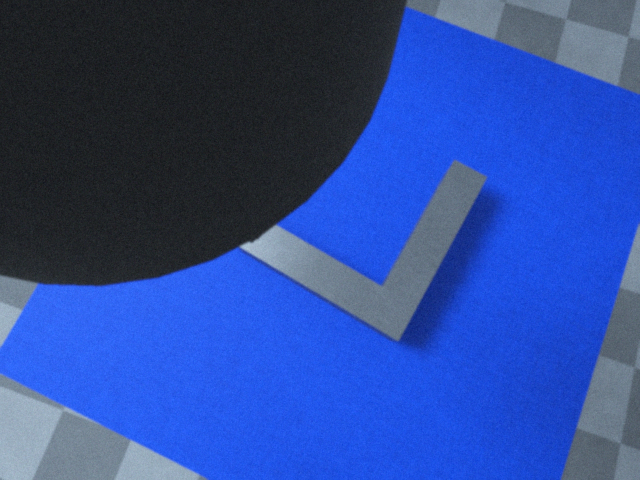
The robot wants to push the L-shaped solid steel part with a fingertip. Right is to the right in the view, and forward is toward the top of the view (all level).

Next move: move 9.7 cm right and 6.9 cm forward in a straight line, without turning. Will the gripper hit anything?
No.
